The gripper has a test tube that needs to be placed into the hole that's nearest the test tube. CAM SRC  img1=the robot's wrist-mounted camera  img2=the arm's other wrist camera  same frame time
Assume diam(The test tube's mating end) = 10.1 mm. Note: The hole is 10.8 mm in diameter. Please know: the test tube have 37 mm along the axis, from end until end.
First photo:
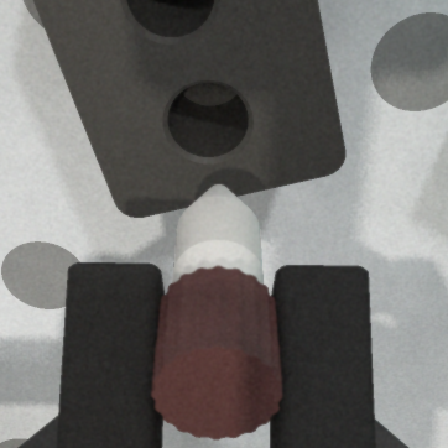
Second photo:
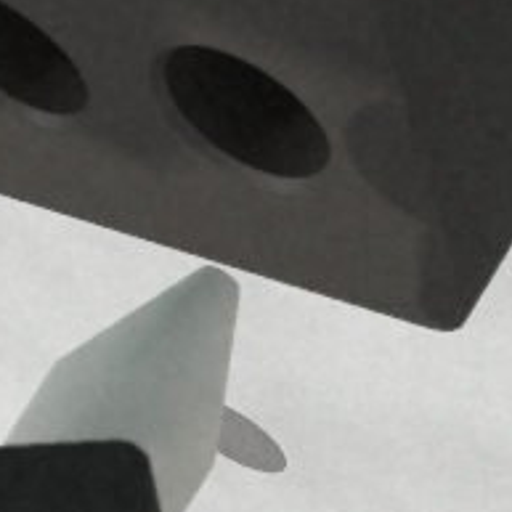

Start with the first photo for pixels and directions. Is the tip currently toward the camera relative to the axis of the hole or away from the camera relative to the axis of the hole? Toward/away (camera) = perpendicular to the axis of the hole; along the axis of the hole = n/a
away
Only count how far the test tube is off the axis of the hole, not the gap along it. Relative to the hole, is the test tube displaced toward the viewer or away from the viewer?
Away from the viewer
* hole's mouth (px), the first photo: (208, 123)
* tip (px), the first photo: (218, 192)
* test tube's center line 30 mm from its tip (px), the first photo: (217, 349)
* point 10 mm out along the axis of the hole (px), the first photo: (206, 161)
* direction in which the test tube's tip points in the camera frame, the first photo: [0.01, -0.67, 0.74]
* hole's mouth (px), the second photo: (240, 122)
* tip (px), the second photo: (220, 280)
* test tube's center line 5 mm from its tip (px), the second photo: (173, 354)
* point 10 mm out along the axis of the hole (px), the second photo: (149, 263)
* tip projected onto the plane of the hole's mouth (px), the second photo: (311, 138)
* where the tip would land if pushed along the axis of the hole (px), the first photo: (219, 154)
